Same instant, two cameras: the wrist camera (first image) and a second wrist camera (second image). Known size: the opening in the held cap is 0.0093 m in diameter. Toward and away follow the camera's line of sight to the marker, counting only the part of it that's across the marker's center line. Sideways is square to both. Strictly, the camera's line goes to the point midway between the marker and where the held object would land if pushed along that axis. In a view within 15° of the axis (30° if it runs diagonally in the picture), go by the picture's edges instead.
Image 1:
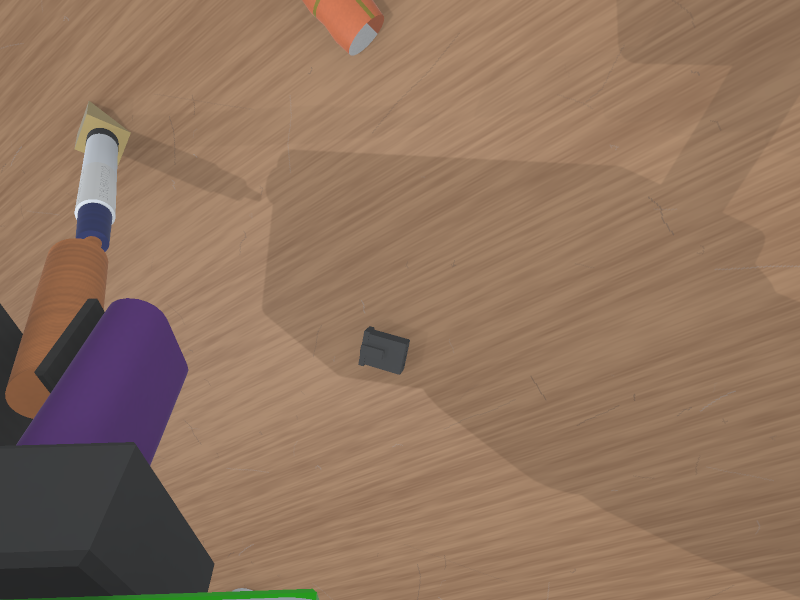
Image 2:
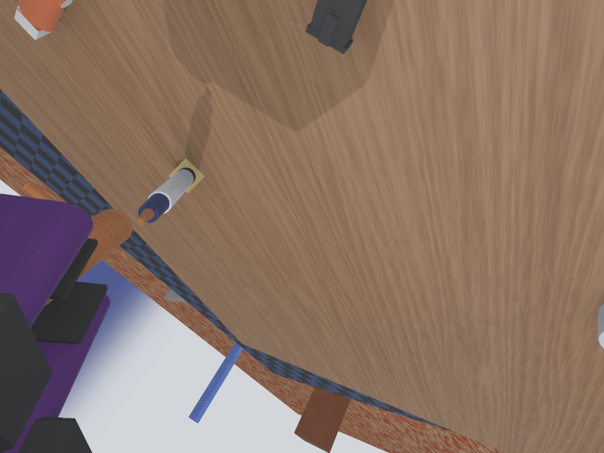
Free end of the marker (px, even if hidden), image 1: [90, 263]
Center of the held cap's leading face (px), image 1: [78, 260]
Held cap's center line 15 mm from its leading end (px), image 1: [71, 294]
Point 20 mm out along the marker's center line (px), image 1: [85, 312]
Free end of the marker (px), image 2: [140, 221]
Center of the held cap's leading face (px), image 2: [114, 225]
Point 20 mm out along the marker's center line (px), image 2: [119, 242]
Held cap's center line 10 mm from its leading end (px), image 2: [99, 235]
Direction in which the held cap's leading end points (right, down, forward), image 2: [-0.04, -0.30, 0.95]
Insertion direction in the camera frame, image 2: [-0.11, -0.32, 0.94]
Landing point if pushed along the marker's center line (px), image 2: [122, 219]
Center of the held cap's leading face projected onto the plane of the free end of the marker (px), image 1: [80, 244]
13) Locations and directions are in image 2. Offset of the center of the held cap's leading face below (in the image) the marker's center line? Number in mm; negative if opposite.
-1.2
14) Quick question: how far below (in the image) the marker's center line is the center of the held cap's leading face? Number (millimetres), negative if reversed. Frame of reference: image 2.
-1.2
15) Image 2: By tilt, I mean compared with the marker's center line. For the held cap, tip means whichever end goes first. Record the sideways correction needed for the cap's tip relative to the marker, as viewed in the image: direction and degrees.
Left, 4°
